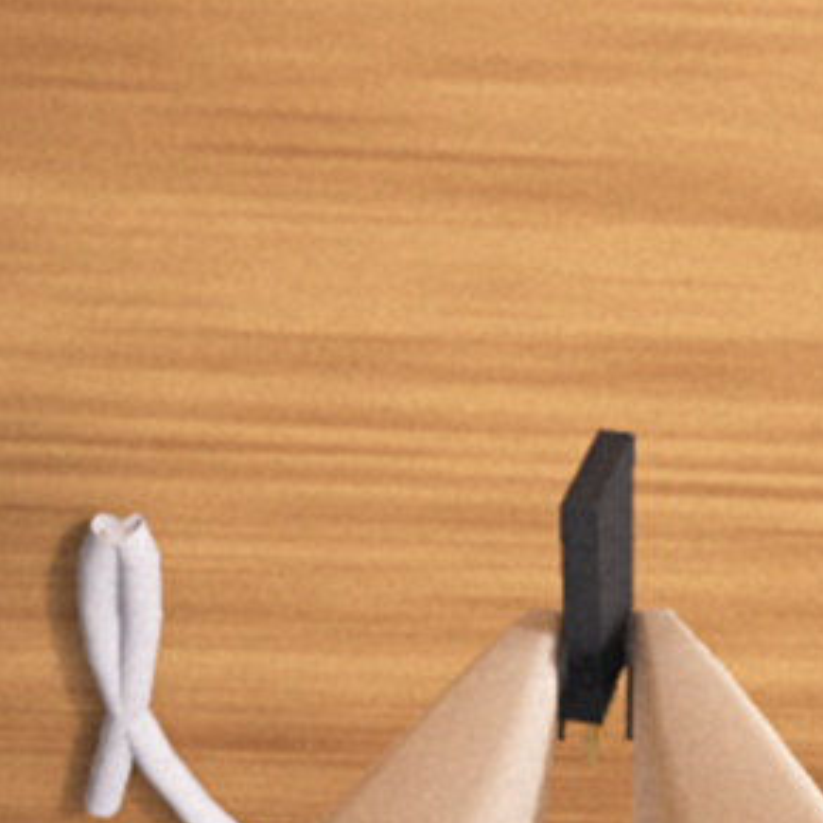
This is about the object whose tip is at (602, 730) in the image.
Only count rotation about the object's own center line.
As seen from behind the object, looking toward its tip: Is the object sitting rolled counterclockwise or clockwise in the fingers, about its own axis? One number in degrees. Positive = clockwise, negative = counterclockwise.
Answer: 13
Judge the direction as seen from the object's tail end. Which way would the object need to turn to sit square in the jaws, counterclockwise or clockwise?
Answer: counterclockwise
